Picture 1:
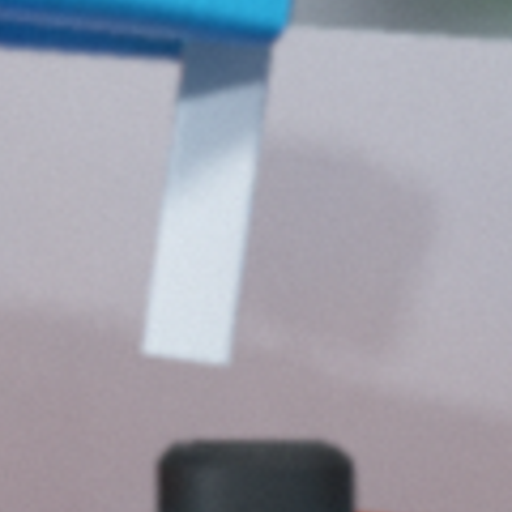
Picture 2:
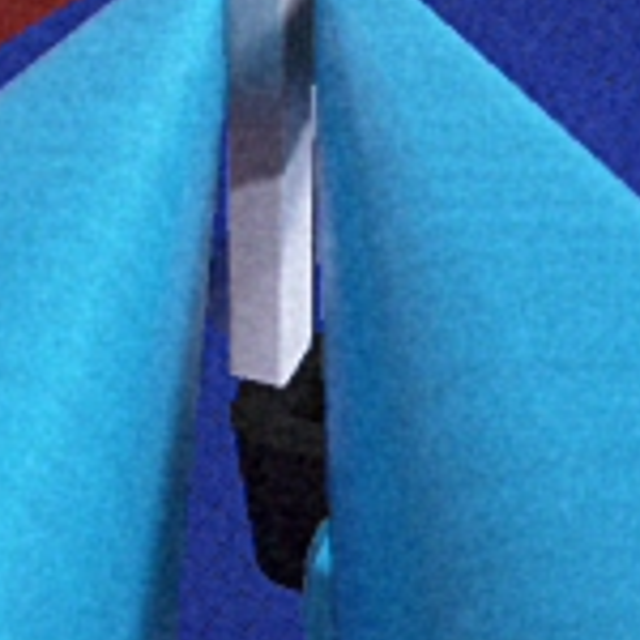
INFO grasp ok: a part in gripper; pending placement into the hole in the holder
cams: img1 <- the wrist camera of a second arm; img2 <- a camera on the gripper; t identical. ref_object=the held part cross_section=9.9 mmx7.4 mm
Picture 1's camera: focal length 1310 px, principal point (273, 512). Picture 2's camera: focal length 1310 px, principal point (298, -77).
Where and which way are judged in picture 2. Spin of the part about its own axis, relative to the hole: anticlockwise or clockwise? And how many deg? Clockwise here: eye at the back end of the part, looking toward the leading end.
3° anticlockwise
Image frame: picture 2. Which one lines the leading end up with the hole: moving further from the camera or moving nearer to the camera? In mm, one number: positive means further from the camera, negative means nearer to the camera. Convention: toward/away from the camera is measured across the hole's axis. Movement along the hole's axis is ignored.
3
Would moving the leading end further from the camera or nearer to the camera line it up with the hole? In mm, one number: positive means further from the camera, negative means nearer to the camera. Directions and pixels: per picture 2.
3
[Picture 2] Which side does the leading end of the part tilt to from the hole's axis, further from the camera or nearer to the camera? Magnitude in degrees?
6° nearer
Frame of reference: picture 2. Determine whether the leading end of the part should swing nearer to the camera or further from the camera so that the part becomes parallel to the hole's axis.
Further
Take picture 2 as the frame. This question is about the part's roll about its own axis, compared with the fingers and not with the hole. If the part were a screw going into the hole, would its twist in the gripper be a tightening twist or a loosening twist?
It would be a tightening twist of 20 degrees.
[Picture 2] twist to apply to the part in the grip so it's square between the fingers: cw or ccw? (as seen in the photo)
ccw
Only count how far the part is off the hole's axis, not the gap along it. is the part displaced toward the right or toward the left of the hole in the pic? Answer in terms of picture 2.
toward the left
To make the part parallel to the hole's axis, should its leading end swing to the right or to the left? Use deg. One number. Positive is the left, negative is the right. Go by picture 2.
-7
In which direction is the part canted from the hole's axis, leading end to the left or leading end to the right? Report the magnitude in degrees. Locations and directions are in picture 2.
7° left
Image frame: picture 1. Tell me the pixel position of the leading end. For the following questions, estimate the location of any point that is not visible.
(185, 357)
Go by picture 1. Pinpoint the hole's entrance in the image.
(237, 443)
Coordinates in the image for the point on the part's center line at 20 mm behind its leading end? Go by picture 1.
(209, 183)
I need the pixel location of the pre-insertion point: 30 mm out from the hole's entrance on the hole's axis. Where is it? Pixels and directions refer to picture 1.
(234, 175)
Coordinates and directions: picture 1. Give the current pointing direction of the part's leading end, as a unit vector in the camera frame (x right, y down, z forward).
[-0.15, 0.98, 0.14]
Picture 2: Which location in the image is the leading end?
(270, 356)
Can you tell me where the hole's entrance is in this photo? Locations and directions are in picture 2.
(331, 393)
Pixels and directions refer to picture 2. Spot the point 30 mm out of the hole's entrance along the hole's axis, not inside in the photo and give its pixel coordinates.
(305, 198)
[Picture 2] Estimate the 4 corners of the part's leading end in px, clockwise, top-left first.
(257, 328), (312, 340), (284, 387), (226, 373)
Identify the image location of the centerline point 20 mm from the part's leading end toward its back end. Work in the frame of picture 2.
(270, 210)
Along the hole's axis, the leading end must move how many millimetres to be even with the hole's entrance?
10 mm
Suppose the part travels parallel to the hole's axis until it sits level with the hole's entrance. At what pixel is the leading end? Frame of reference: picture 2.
(279, 418)
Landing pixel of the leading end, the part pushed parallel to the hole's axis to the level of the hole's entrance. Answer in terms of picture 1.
(187, 442)
